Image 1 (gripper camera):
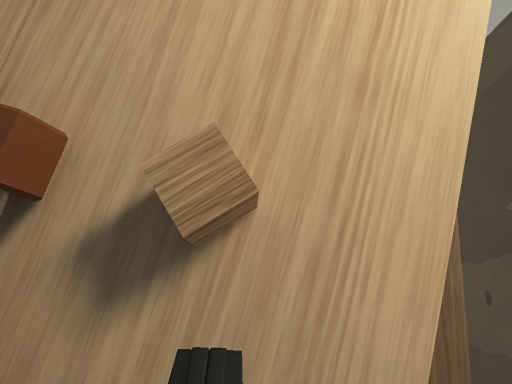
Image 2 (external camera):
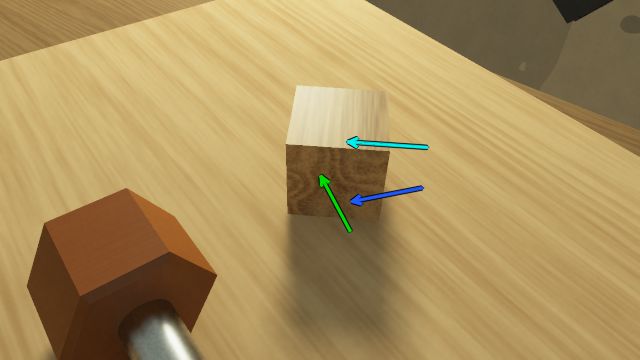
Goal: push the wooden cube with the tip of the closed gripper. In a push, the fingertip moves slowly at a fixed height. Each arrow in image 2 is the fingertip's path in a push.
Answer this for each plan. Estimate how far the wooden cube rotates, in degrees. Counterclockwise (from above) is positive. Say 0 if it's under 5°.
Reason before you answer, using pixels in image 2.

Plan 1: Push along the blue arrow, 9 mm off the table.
Center of mass: (337, 152)
Path: (421, 188) to (352, 201)
Looking along the push, its line passes 24 mm left of the center of mass.
Pushing on the left turns it clockwise.
Answer: -32
